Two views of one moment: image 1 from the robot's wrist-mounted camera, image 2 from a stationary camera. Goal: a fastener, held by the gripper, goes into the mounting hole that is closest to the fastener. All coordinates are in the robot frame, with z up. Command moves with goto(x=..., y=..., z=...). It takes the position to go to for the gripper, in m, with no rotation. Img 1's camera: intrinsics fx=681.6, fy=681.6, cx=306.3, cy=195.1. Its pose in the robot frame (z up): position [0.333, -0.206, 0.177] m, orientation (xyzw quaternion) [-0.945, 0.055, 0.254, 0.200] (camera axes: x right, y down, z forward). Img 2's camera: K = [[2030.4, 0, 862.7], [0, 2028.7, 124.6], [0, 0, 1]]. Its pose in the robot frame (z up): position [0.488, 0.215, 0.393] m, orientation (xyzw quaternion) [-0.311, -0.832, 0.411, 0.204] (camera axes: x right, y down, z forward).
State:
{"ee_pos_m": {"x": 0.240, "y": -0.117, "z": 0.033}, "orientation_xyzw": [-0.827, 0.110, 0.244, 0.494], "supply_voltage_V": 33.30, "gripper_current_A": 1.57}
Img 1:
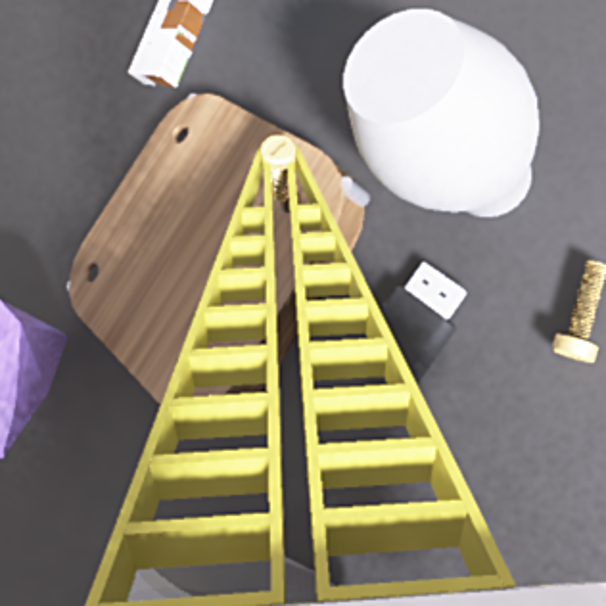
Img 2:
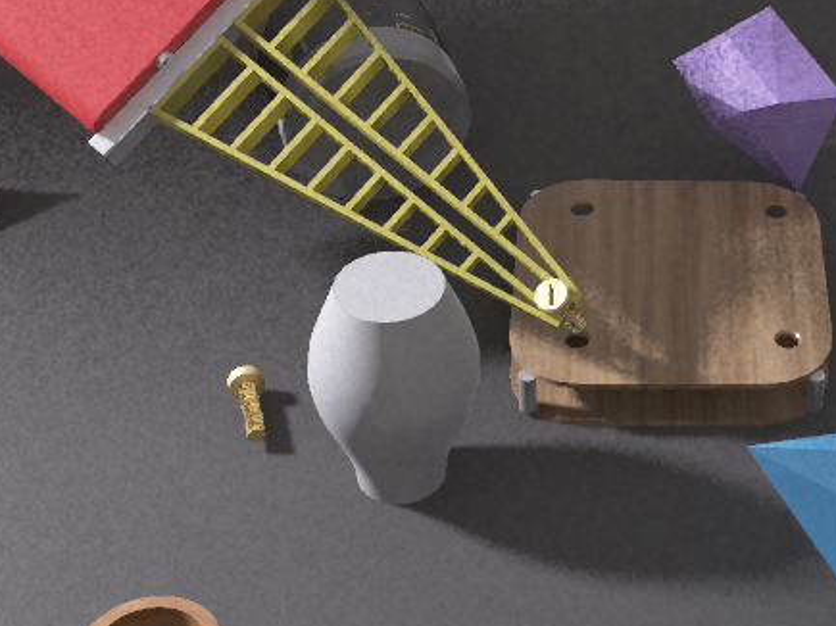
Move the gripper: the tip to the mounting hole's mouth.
goto(x=0.240, y=-0.117, z=0.028)
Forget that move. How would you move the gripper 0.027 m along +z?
goto(x=0.240, y=-0.117, z=0.060)
